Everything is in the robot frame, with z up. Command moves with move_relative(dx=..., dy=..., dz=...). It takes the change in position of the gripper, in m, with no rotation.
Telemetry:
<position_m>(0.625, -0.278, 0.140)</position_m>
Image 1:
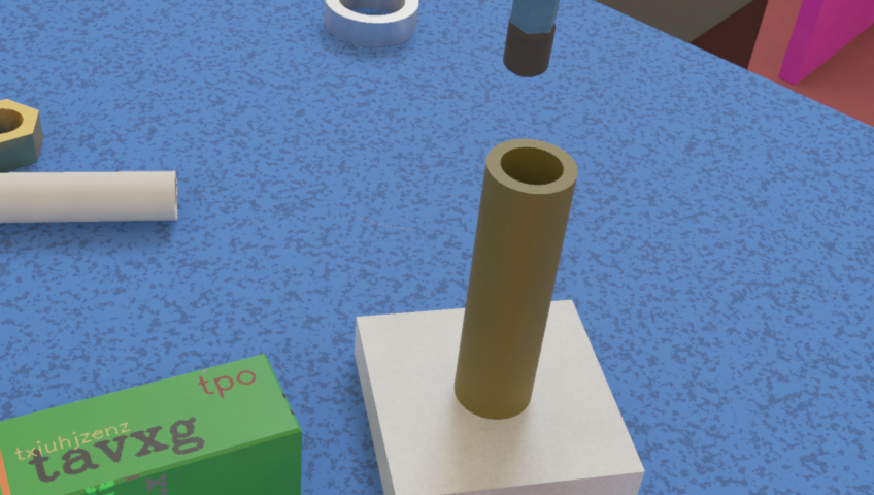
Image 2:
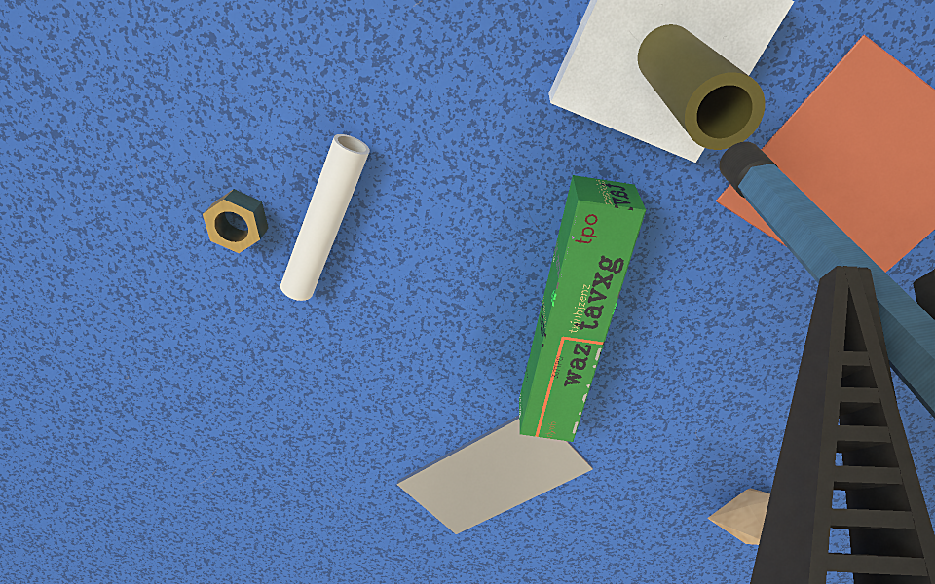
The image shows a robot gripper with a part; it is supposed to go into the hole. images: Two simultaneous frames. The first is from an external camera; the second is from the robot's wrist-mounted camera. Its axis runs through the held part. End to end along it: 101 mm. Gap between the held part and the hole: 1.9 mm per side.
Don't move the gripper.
move_relative(dx=0.000, dy=0.000, dz=0.000)
